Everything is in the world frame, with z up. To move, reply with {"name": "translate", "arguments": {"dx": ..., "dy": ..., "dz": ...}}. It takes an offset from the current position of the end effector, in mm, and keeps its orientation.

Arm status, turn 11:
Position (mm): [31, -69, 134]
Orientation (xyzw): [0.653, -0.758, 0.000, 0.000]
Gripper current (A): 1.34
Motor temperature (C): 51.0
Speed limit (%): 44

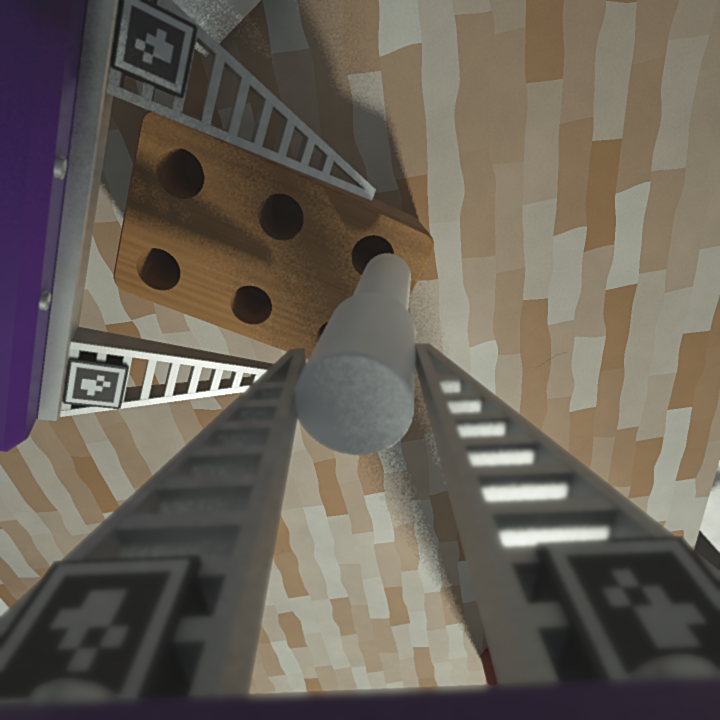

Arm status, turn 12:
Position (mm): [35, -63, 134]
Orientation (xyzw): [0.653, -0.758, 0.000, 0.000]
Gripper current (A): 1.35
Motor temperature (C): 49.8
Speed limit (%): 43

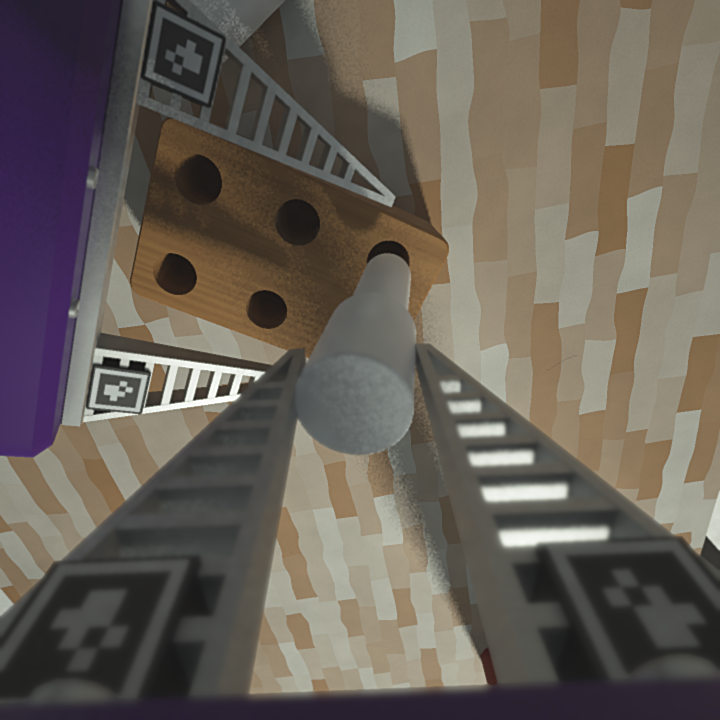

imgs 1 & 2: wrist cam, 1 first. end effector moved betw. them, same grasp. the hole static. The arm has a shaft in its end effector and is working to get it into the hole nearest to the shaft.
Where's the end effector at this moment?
[35, -63, 134]
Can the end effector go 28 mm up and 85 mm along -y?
{"name": "translate", "arguments": {"dx": 0, "dy": -85, "dz": 28}}
